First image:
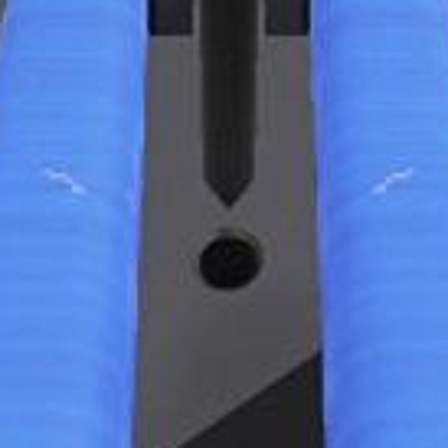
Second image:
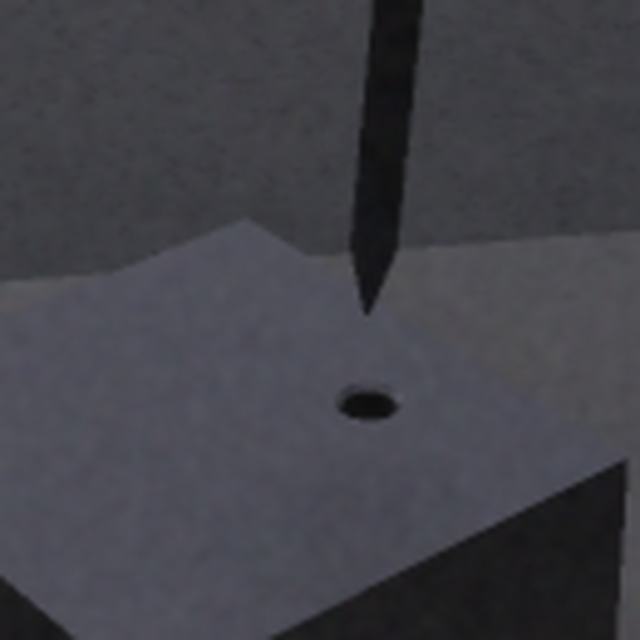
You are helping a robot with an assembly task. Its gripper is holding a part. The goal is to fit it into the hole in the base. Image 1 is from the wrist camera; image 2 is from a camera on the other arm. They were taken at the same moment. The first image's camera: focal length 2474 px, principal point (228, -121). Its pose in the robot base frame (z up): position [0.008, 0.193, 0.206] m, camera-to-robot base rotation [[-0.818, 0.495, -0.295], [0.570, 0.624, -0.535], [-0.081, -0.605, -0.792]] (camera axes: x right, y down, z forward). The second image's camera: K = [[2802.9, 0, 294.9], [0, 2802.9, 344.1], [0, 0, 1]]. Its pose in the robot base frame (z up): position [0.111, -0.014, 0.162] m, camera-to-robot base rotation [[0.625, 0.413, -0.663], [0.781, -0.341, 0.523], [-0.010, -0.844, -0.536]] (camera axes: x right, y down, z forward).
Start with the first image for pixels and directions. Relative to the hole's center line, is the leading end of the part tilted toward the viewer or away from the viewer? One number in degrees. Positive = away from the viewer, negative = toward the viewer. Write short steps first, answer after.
If it were straight, the part would be seen about 30° from end-on
It's seen about 25° from end-on
Its rear end leans 30 - 25 = 5° toward the viewer, so its leading end points away from the viewer
So: 5
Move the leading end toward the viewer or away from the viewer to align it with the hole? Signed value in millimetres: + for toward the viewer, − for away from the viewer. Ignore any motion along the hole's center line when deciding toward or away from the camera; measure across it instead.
0.1
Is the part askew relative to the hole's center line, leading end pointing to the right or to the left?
left
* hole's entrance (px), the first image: (227, 258)
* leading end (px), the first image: (228, 205)
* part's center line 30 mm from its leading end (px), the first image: (228, 11)
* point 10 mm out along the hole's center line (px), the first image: (216, 193)
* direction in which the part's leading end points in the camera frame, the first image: [0.00, 0.53, 0.85]
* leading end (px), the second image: (367, 313)
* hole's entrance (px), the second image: (369, 401)
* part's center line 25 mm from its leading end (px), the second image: (396, 20)
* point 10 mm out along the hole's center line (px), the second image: (370, 296)
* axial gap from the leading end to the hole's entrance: 8.0 mm
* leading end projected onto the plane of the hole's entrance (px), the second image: (366, 396)
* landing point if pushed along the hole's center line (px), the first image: (237, 256)
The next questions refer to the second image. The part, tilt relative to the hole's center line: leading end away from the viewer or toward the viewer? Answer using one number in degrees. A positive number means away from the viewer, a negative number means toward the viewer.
-5
